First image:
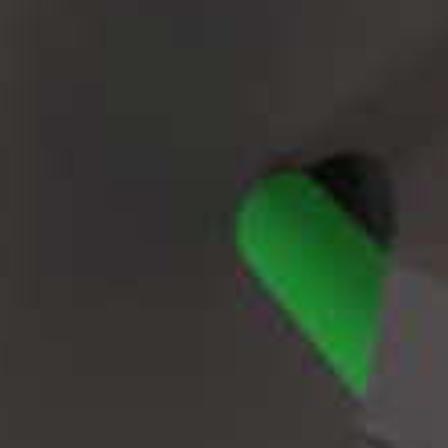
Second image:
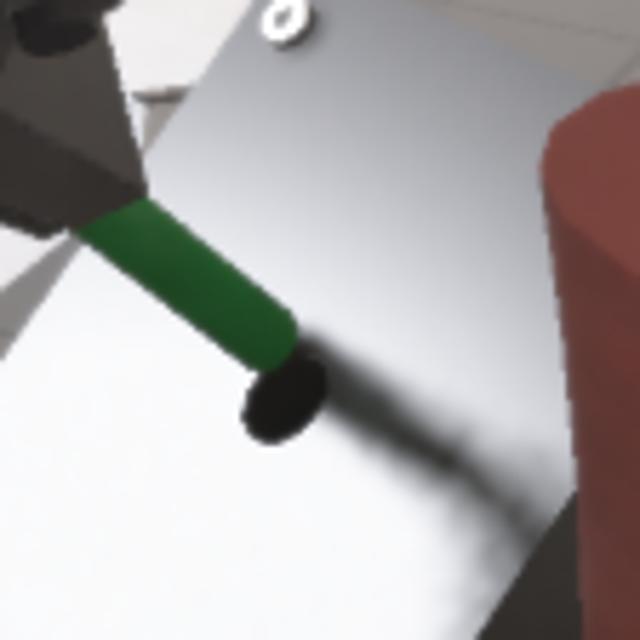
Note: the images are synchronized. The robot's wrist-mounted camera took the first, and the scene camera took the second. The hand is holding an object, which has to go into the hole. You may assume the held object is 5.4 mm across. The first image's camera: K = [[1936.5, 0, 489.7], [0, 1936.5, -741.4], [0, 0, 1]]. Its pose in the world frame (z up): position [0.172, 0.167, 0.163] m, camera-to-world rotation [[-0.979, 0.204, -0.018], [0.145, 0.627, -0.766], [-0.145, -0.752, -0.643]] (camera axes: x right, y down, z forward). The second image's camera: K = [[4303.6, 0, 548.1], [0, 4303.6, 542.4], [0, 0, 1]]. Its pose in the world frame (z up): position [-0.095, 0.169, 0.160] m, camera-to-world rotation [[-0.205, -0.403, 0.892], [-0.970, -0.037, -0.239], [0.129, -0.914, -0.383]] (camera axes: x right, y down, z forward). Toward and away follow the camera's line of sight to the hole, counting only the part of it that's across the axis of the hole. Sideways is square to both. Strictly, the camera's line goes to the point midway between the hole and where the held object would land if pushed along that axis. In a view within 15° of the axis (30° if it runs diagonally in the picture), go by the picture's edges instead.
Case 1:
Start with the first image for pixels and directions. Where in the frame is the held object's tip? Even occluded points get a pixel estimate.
[281, 221]
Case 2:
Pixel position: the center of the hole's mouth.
[342, 218]
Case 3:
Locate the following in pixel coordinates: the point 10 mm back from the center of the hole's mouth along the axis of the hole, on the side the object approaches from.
[401, 281]
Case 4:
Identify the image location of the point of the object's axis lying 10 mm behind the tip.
[341, 286]
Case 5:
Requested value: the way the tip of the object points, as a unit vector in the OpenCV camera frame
[-0.42, 0.10, 0.90]
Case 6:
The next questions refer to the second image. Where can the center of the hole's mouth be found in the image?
[284, 398]
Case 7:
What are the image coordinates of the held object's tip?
[270, 341]
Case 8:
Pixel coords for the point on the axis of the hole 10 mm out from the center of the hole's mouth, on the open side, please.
[205, 334]
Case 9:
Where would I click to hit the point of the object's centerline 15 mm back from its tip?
[150, 246]
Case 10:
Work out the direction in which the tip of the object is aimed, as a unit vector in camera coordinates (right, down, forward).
[0.51, 0.40, 0.76]
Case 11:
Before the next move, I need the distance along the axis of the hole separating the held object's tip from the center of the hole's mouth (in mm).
1.4 mm
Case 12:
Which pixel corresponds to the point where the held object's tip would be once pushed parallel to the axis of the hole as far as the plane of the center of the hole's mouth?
[281, 350]
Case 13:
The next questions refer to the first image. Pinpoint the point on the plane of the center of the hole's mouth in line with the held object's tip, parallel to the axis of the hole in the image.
[274, 212]
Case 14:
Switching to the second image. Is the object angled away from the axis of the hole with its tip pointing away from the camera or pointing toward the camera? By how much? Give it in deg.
away, 1°
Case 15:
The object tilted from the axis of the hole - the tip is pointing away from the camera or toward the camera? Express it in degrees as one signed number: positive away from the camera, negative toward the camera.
1
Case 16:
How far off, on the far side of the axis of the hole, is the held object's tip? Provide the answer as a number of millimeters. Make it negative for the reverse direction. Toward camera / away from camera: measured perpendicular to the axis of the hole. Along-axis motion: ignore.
3.5
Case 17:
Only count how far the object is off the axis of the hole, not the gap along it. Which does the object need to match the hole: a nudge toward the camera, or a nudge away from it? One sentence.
It needs a nudge toward the camera.
